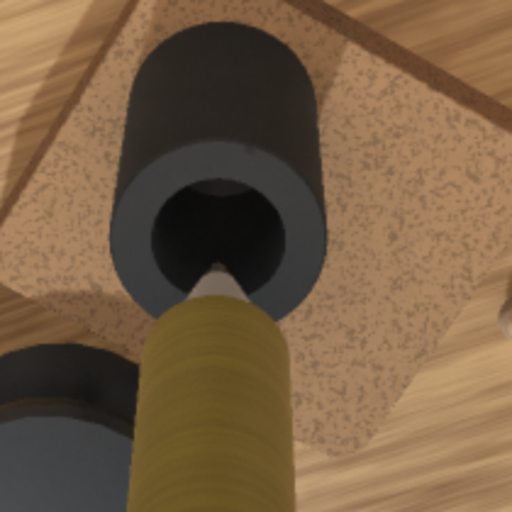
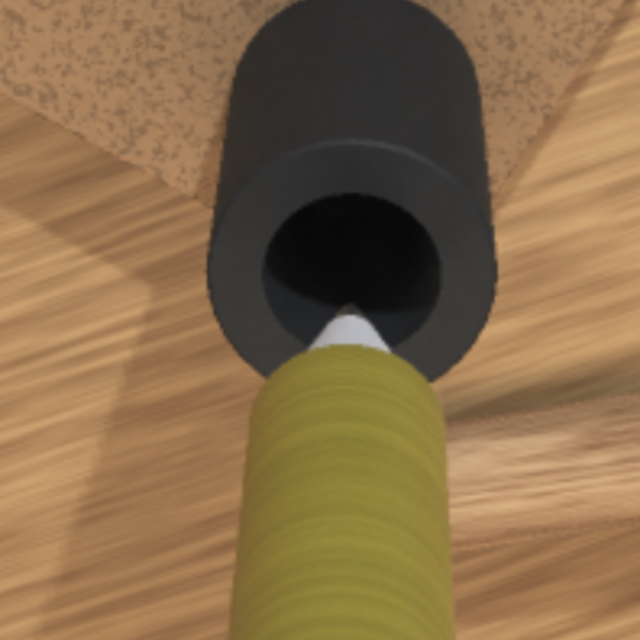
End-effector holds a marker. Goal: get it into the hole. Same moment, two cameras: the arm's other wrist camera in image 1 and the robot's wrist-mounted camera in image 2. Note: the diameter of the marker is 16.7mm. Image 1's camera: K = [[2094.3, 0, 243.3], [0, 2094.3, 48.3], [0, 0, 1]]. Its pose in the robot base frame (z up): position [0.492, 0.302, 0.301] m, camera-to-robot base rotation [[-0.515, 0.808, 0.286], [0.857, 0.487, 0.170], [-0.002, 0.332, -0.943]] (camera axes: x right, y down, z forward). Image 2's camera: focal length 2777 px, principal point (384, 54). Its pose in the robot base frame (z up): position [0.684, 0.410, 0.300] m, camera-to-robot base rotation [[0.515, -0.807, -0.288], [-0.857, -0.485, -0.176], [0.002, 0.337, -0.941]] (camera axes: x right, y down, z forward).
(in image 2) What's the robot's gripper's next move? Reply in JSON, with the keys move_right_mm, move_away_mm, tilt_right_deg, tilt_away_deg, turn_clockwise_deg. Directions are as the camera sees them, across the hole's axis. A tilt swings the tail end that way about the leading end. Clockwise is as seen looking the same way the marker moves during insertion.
{"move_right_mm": 0.1, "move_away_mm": 0.0, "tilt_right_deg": 0, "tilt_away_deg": 0, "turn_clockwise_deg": 0}

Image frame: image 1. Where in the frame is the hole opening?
(218, 240)

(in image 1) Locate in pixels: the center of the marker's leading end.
(218, 268)

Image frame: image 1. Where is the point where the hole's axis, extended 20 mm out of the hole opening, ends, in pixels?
(216, 311)

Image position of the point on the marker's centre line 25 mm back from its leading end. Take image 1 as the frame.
(215, 365)

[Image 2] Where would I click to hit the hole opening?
(351, 275)

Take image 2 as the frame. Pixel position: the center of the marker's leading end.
(350, 312)

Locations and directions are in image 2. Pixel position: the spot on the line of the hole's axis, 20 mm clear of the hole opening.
(349, 368)

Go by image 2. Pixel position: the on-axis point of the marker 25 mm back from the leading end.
(346, 437)

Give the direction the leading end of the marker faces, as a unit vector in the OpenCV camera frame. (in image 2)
[0.00, -0.33, 0.94]

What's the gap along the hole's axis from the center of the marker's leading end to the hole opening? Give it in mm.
8.2 mm

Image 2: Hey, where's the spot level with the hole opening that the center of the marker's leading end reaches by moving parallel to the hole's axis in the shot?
(351, 275)

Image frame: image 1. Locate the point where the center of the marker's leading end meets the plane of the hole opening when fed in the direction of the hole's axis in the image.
(219, 240)
